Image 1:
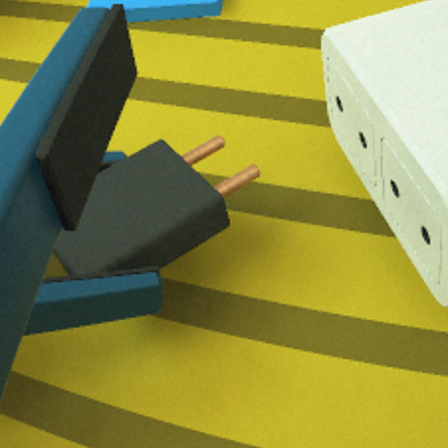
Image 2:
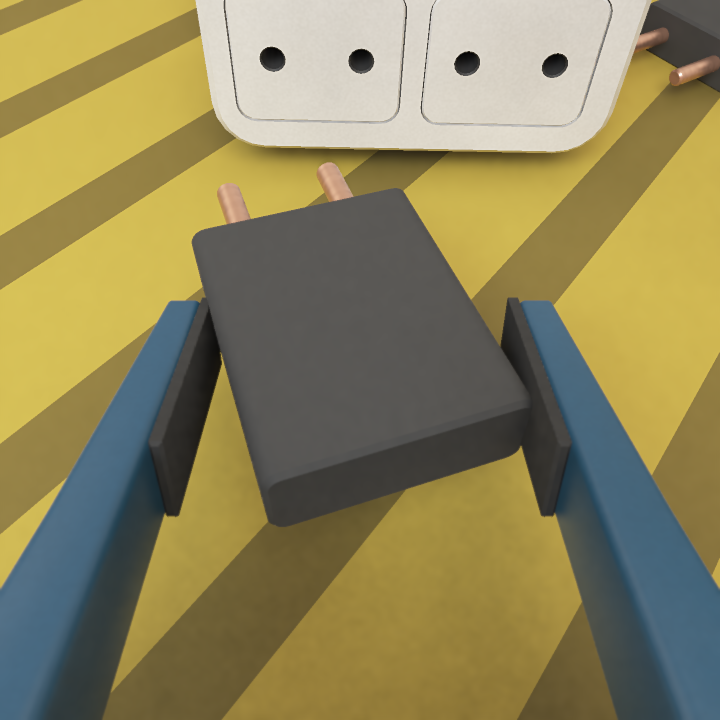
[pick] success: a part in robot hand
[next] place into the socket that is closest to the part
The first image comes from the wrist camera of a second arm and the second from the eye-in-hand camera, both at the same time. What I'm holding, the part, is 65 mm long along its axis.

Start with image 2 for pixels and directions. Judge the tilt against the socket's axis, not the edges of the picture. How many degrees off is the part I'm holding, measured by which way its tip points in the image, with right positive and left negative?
-19°
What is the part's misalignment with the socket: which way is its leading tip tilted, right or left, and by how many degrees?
Left, 19 degrees
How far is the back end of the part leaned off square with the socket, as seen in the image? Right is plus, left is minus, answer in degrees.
19°
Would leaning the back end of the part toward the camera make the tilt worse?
Yes
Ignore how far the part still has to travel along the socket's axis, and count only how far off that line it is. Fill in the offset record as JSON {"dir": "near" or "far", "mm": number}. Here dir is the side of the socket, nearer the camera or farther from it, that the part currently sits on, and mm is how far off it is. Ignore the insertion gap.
{"dir": "far", "mm": 6}
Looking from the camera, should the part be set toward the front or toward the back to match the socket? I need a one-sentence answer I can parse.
It should be set toward the front.
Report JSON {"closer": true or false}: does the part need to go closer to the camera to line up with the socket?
{"closer": true}
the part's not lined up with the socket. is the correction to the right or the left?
to the right
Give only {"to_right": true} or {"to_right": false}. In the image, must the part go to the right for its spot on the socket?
{"to_right": true}
